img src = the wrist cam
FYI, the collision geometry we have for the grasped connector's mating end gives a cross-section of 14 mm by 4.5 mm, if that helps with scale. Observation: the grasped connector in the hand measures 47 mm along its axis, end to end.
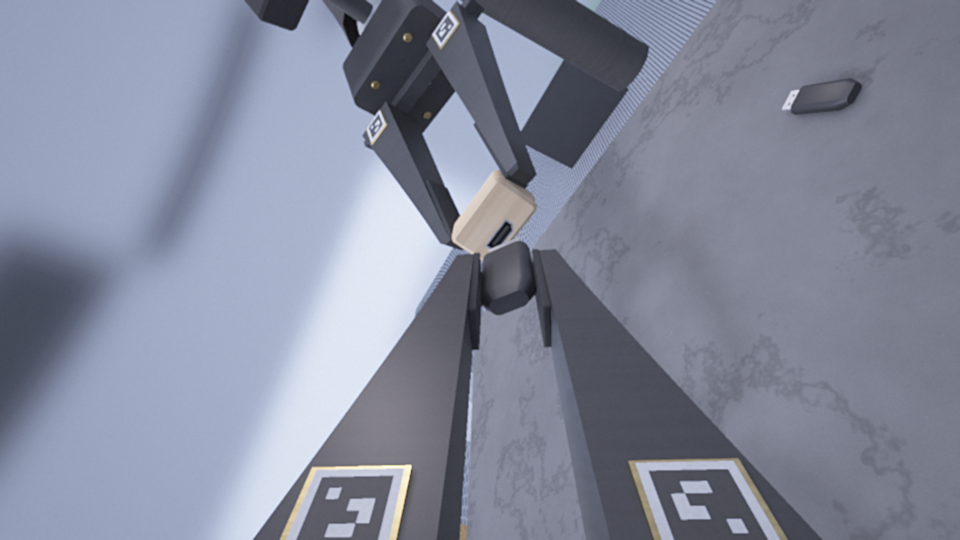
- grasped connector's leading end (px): [505, 247]
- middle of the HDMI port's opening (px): [500, 236]
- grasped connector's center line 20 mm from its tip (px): [506, 268]
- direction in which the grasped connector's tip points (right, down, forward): [0.04, -0.42, 0.91]
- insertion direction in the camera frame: [0.03, -0.40, 0.92]
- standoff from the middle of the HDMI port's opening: 11.1 mm
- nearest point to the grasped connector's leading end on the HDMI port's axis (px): [501, 245]
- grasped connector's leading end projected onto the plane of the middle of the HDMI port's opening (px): [504, 238]
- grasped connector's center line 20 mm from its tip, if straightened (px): [507, 267]

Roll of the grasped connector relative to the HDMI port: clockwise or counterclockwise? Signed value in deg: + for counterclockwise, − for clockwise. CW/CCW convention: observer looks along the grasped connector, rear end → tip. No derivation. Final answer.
-29.1

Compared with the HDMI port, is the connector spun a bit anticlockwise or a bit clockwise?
clockwise

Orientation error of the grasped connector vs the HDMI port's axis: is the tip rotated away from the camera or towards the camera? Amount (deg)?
1.2° towards

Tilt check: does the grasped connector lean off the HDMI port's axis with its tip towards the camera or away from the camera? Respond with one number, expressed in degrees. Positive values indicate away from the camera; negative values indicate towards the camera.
-1.2
